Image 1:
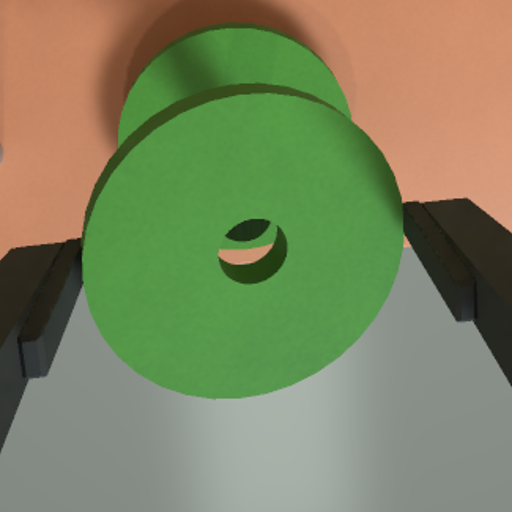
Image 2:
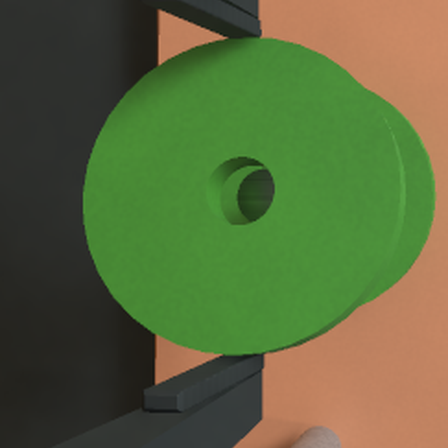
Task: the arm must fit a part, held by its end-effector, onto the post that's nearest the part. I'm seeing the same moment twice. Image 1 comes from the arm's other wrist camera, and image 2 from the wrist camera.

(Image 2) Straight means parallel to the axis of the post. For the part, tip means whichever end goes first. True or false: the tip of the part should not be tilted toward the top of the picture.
False
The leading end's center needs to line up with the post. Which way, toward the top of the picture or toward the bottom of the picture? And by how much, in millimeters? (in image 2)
0.0 mm
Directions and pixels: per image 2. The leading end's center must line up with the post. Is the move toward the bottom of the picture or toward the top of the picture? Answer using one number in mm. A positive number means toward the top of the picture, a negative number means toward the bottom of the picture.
0.0
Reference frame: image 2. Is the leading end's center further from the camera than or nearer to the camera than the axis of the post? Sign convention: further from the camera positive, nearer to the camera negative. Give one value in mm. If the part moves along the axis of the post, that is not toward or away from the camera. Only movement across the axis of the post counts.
0.1
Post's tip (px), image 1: (243, 215)
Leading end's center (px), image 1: (244, 233)
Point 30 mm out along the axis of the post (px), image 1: (252, 340)
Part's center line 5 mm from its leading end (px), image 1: (252, 250)
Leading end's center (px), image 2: (252, 198)
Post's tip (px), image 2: (265, 197)
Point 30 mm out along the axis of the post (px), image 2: (186, 199)
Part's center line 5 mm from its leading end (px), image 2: (241, 191)
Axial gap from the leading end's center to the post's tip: 5.7 mm
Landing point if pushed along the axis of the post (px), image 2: (264, 197)
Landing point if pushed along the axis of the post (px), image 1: (243, 215)
